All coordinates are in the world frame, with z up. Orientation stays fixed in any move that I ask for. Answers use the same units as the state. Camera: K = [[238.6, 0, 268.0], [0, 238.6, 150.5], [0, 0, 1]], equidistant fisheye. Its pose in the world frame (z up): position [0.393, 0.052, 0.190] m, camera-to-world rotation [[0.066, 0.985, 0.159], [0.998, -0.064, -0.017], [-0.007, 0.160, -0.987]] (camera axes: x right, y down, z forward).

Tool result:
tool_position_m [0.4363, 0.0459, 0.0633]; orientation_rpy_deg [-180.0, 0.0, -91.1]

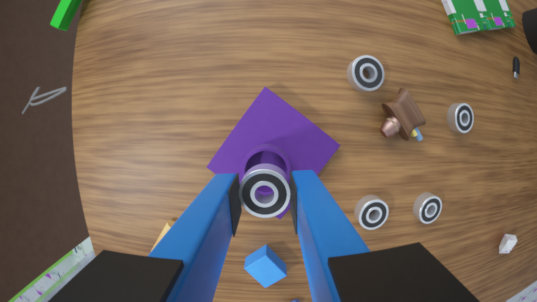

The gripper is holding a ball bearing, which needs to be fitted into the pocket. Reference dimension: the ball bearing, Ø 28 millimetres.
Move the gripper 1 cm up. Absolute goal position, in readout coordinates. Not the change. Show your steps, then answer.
Now at [0.4363, 0.0459, 0.0633]
Move by [0.0000, 0.0000, 0.0100]
x: 0.4363 + 0.0000 = 0.4363
y: 0.0459 + 0.0000 = 0.0459
z: 0.0633 + 0.0100 = 0.0733
Answer: [0.4363, 0.0459, 0.0733]
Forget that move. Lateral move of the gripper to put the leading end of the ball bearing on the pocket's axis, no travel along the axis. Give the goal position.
[0.4327, 0.0459, 0.0633]
